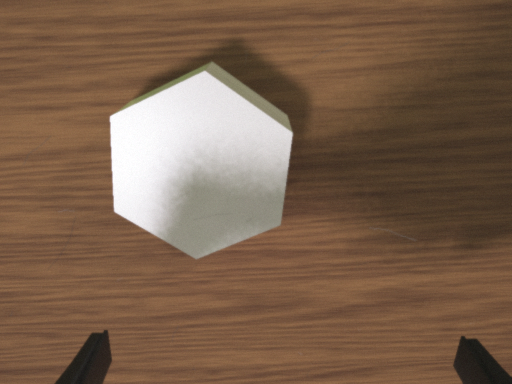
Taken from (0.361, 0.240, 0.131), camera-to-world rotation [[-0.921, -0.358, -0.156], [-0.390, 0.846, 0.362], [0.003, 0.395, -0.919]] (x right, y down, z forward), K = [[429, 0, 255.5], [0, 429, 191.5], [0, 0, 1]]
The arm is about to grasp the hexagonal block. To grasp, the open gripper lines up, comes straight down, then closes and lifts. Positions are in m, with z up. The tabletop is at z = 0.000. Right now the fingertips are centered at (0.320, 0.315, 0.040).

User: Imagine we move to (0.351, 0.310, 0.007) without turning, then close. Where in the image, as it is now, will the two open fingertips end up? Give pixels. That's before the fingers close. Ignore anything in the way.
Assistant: (53, 230) and (342, 236)

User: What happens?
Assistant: It slips out as the fingers close.

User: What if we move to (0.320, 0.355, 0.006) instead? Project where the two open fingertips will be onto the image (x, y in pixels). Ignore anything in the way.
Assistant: (110, 353) and (359, 357)
